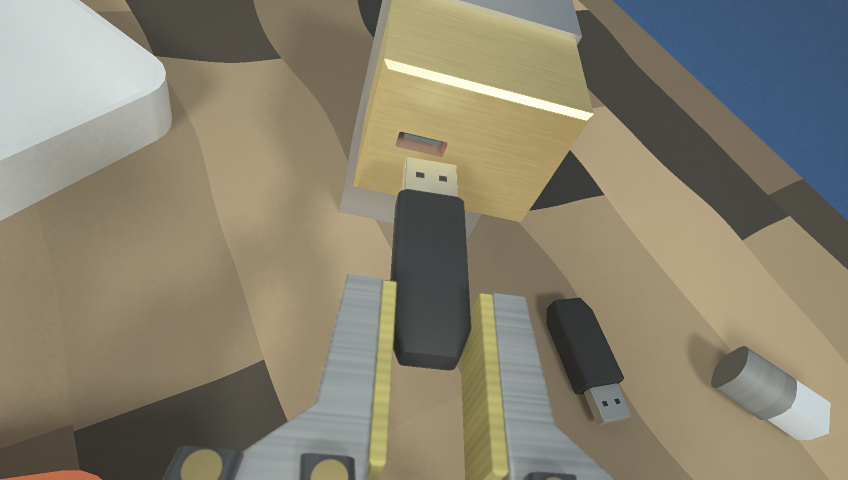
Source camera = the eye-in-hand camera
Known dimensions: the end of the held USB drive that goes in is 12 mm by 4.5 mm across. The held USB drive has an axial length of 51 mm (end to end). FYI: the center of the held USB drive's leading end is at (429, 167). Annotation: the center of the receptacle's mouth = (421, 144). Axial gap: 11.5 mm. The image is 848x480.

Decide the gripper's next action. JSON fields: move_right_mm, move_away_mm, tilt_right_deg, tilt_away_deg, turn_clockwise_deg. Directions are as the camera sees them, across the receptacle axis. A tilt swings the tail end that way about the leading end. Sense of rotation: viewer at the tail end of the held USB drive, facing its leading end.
{"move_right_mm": -2.3, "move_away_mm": 3.3, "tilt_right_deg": -2, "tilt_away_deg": 3, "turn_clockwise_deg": 4}
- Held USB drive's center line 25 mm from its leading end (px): (429, 248)
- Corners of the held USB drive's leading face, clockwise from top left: (406, 156), (456, 164), (452, 178), (402, 170)
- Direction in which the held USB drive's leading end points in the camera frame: [0.01, -0.75, 0.66]
